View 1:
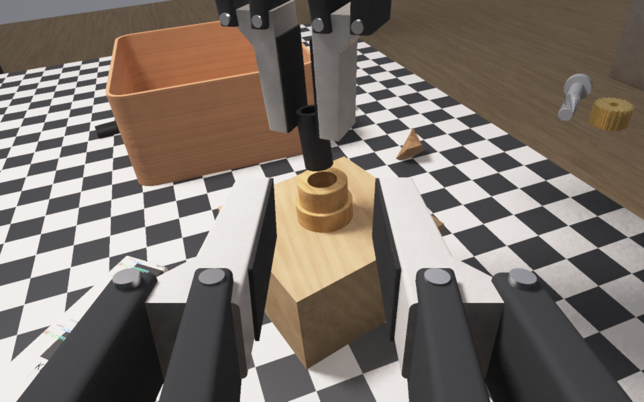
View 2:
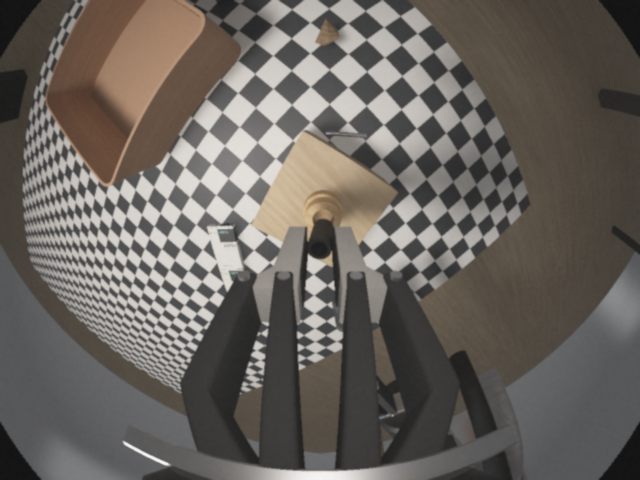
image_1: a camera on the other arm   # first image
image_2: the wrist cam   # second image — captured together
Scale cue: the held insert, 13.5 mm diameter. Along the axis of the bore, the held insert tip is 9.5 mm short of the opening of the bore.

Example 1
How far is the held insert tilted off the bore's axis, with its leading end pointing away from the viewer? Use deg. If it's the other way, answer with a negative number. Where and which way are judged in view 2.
+2.0
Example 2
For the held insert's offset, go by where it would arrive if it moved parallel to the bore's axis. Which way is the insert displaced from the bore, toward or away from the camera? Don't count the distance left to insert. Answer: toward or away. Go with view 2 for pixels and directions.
away
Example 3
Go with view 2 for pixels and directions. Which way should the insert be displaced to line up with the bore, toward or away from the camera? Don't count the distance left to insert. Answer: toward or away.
toward
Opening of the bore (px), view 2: [323, 219]
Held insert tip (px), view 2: [323, 228]
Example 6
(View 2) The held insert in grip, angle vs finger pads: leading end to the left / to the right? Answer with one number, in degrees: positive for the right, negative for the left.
+5.5
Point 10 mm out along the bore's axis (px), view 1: [320, 161]
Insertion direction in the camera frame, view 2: [0.00, -0.48, 0.88]
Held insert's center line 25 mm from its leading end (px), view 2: [319, 247]
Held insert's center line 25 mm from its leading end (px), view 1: [311, 114]
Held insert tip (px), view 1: [319, 164]
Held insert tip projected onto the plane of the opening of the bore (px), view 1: [320, 181]
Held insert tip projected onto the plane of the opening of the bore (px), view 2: [323, 222]
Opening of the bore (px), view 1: [322, 179]
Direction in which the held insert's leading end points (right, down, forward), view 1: [0.14, 0.84, 0.53]
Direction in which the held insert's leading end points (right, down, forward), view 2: [0.10, -0.45, 0.89]
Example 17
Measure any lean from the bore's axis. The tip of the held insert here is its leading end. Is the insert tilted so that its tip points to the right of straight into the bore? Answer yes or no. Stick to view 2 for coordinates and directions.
yes
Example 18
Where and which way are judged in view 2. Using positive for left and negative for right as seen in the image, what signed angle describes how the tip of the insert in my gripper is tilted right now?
-5.5°
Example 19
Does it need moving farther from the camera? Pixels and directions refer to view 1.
Yes.
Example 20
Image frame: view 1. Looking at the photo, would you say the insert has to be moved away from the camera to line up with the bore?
Yes
